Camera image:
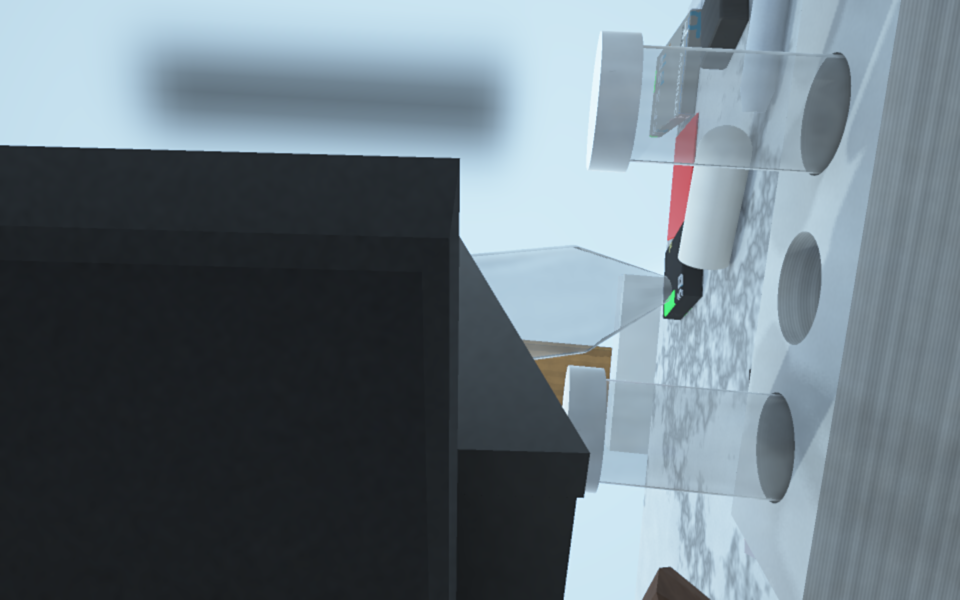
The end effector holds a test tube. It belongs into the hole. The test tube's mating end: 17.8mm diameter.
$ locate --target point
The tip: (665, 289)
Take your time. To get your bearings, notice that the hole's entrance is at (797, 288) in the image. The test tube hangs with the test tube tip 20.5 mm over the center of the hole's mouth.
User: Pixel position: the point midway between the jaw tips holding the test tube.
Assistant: (432, 302)

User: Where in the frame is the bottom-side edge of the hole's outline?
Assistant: (791, 344)

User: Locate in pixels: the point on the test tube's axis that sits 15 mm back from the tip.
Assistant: (582, 298)

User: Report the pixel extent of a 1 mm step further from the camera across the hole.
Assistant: 2.3

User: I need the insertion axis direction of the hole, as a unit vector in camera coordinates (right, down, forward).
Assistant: [0.99, 0.08, -0.08]

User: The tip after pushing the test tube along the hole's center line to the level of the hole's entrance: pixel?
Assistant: (790, 298)

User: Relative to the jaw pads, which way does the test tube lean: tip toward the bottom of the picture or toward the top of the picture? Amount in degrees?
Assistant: 0°

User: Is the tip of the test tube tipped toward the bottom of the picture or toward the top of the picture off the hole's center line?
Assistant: Up

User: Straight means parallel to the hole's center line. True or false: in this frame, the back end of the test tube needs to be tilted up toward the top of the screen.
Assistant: True

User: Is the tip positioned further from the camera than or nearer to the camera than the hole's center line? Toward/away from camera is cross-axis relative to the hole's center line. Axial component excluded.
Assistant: Further

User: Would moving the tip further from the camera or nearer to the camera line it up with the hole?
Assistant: Nearer

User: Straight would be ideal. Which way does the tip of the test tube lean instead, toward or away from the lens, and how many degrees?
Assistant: Away from the lens, 19°

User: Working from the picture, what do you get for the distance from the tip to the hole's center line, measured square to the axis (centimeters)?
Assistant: 0.32
